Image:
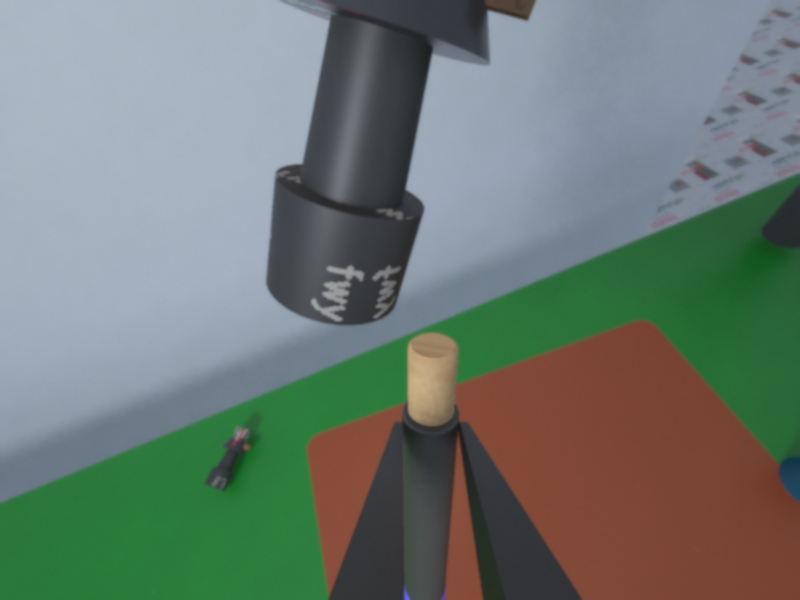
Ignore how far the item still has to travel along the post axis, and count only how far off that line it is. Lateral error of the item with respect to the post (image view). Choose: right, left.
Left
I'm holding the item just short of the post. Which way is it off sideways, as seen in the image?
Left.
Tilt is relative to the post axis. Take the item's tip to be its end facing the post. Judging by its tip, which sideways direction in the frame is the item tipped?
Left
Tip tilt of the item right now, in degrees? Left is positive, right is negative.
+15°
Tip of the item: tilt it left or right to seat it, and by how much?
Right by 15°
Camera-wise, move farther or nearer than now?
Farther
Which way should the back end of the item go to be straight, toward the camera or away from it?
Away from the camera, by 4°.
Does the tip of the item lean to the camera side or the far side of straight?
It leans to the far side, by 4°.
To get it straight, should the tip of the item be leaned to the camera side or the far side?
Lean it 4° to the camera side.
